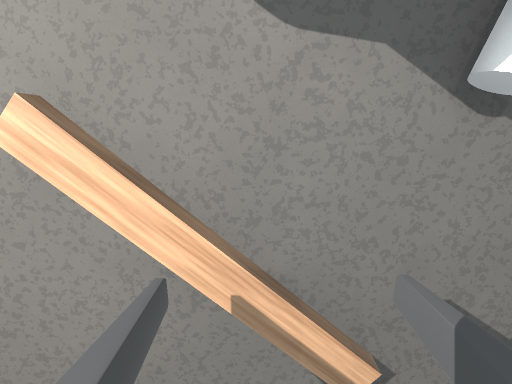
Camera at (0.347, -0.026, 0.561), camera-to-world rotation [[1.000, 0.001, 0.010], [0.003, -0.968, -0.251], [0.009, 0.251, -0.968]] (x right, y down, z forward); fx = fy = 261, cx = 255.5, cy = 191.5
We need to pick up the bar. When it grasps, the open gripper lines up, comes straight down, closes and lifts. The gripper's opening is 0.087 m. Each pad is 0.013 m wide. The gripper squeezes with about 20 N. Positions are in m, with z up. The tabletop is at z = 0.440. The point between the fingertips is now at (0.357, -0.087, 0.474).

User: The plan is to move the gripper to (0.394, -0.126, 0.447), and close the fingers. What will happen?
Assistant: A finger hits the bar on the way in.

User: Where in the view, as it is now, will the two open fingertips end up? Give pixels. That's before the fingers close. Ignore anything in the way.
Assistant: (260, 325) and (428, 322)

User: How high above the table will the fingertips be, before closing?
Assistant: 0.007 m
